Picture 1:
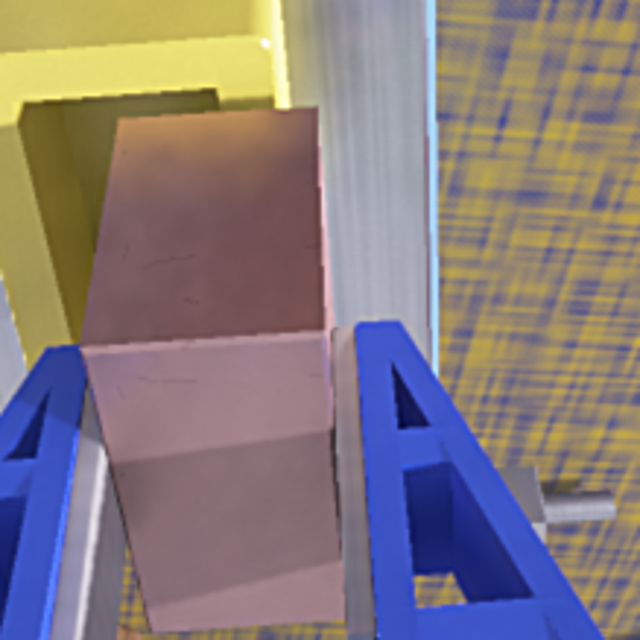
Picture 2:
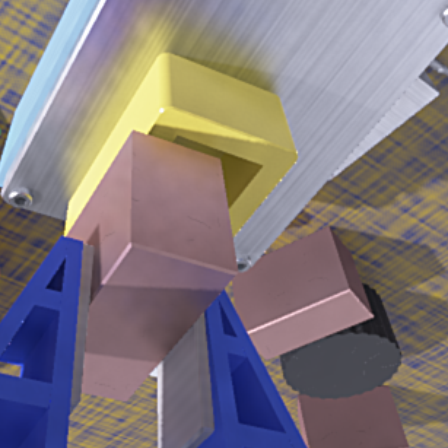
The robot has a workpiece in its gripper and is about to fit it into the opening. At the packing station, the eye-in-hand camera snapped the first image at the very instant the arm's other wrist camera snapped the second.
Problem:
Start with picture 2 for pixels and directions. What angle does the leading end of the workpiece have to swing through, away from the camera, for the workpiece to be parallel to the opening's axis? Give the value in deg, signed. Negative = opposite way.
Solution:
0
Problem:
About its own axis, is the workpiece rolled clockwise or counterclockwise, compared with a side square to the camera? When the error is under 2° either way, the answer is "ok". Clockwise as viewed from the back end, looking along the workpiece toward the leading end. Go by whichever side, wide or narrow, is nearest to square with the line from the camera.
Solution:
Clockwise
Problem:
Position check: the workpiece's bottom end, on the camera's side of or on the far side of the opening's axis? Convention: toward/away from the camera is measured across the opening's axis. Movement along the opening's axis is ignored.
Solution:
Camera's side
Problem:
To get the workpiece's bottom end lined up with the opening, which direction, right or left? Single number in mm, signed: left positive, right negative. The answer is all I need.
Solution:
-9.8
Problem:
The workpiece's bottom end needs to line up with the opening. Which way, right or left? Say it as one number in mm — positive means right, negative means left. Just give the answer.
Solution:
+9.8
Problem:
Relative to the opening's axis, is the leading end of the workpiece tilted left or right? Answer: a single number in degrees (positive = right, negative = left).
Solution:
-1
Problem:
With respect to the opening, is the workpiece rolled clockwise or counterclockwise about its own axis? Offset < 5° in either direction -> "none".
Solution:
none
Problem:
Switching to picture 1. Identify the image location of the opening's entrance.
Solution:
(143, 245)
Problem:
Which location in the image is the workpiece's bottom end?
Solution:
(238, 257)
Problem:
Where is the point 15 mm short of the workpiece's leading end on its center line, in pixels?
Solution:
(233, 379)
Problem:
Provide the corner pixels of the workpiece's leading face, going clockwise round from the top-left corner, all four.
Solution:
(124, 118), (313, 106), (335, 374), (174, 385)
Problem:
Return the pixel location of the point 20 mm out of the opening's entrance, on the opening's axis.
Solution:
(124, 409)
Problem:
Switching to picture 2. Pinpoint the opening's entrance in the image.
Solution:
(172, 216)
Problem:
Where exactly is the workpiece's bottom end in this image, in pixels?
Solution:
(130, 210)
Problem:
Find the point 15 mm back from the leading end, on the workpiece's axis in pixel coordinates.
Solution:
(129, 271)
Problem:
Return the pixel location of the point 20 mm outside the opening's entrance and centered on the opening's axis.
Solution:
(176, 298)
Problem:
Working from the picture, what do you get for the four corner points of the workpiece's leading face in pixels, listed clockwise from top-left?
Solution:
(133, 129), (217, 158), (128, 278), (52, 258)
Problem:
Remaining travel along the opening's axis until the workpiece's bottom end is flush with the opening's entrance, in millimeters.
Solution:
2.3 mm
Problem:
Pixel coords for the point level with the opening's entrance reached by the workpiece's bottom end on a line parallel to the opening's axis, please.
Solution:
(131, 202)
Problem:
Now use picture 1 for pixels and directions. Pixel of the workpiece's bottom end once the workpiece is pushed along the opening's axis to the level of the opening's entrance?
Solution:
(238, 240)
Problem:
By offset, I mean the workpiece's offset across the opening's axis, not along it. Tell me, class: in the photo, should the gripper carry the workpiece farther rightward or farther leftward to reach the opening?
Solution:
It should carry it farther leftward.
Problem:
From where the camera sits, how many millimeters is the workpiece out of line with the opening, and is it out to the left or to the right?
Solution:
11.1 mm, to the right
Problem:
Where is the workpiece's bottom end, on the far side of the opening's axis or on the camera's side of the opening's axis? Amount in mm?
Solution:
1.3 mm to the camera's side
